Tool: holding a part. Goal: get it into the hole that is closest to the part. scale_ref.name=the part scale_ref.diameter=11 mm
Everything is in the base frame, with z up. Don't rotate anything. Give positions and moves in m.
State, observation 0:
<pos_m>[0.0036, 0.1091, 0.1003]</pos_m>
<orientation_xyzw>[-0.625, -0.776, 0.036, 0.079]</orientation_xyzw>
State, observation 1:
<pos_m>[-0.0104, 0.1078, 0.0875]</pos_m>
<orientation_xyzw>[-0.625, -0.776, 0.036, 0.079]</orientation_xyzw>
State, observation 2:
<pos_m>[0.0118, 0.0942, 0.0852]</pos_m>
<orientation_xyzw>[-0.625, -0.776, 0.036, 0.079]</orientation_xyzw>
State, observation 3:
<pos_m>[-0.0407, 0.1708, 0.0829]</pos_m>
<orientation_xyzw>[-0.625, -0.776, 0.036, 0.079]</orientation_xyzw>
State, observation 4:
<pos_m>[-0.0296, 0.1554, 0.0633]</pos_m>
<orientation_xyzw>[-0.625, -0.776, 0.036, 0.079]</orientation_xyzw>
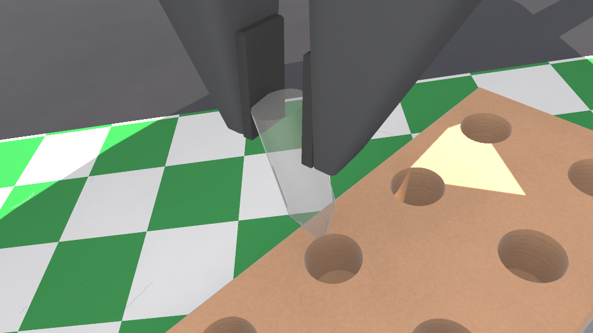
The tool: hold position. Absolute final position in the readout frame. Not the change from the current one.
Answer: [-0.0296, 0.1554, 0.0633]
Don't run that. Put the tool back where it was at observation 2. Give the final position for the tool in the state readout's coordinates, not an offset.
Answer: [0.0118, 0.0942, 0.0852]
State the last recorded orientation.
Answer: [-0.625, -0.776, 0.036, 0.079]
